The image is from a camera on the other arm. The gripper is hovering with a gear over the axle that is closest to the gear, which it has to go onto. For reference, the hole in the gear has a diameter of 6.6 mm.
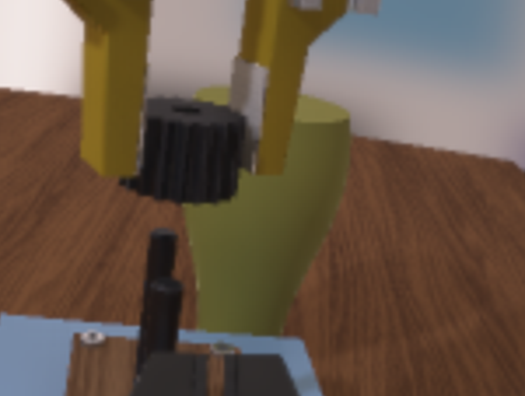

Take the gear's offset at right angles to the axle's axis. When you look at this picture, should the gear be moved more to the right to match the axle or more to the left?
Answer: left
